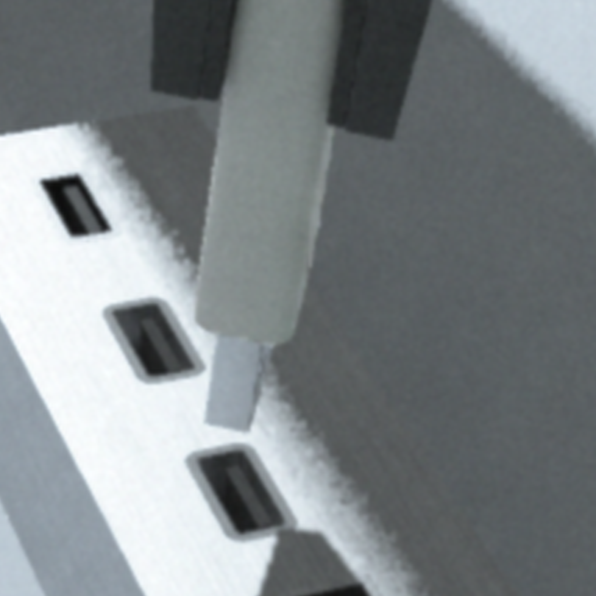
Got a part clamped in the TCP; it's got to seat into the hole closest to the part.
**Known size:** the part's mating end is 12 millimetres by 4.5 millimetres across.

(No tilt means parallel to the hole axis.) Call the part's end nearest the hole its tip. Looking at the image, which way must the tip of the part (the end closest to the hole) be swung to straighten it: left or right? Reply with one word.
right

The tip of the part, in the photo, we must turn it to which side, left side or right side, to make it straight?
right

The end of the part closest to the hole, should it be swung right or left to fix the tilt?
It should be swung right.

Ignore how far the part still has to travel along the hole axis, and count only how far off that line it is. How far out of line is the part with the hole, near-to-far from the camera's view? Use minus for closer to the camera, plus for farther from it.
+1.1 mm

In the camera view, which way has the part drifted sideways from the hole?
To the left

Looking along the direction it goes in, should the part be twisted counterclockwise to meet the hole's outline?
Yes.

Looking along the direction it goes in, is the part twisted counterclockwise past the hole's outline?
No.

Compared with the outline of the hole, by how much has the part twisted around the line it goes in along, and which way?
Clockwise, 30°.

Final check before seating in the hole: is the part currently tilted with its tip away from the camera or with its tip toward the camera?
It is tilted with its tip 4° away from the camera.

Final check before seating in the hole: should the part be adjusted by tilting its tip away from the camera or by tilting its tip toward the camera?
It should be adjusted by tilting its tip 4° toward the camera.
